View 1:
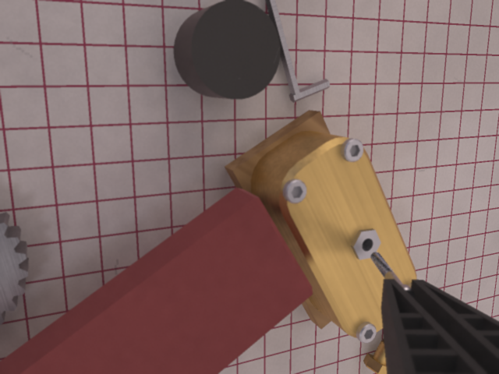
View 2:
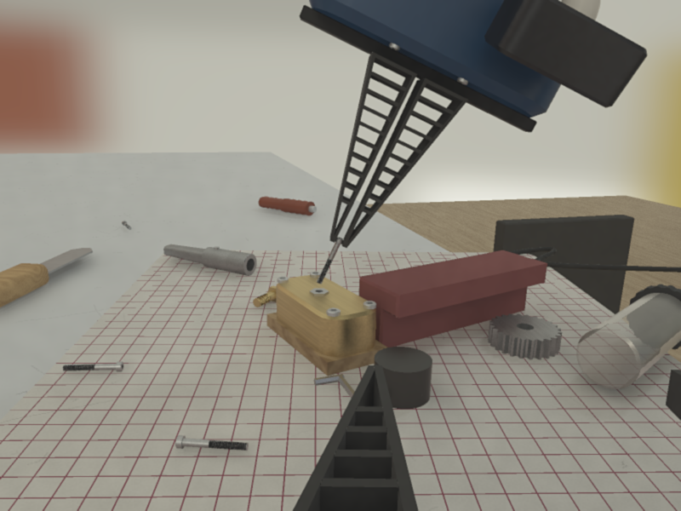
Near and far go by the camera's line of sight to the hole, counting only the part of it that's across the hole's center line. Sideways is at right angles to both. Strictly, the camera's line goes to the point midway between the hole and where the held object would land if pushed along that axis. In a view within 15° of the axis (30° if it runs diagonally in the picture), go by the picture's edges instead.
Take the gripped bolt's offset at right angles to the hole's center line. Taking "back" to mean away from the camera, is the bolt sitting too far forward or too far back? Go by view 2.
too far back
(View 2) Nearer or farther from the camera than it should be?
farther
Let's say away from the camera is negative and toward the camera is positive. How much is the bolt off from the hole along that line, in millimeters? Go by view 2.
-2.3 mm
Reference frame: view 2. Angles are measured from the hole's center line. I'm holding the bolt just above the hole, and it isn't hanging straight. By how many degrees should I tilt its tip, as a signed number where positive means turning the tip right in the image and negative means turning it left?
24°
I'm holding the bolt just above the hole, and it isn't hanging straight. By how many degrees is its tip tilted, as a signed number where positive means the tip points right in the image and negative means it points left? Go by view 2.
-24°
